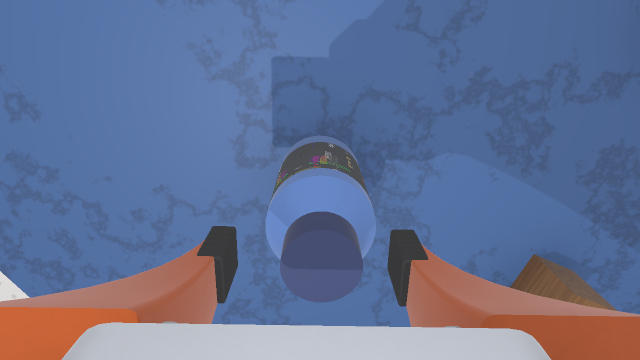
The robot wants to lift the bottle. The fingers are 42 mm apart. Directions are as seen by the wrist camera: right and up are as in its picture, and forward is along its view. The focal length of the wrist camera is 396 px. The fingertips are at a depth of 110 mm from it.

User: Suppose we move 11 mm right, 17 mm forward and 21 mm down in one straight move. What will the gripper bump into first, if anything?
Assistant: Nothing
